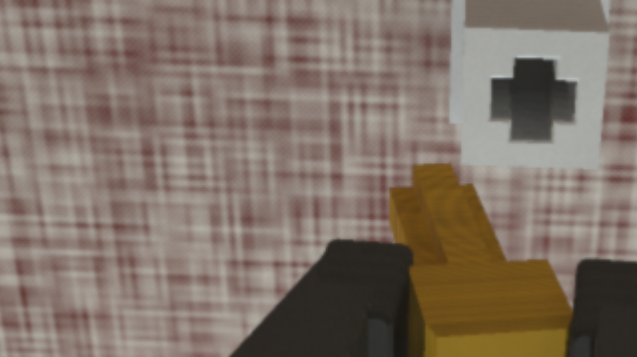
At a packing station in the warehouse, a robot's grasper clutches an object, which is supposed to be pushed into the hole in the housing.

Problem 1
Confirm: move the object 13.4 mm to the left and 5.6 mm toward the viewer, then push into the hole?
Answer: Not yet. That move goes the wrong way. Swing the object's tail end 10.8° to the left and 2.3° toward the viewer, pivoting on its tip. Move the object 13.4 mm to the right and 5.6 mm toward the viewer. Then push it straight in.
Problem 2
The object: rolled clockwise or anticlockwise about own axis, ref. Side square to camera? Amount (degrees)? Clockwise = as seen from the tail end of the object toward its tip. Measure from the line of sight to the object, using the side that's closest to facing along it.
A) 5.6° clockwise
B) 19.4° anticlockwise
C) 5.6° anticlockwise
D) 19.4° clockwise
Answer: D
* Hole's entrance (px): (533, 100)
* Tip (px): (430, 200)
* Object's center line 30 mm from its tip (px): (474, 321)
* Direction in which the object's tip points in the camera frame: [-0.20, -0.55, 0.81]
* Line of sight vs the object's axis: 26.7°
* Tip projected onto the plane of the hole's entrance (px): (435, 140)
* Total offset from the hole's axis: 14.6 mm
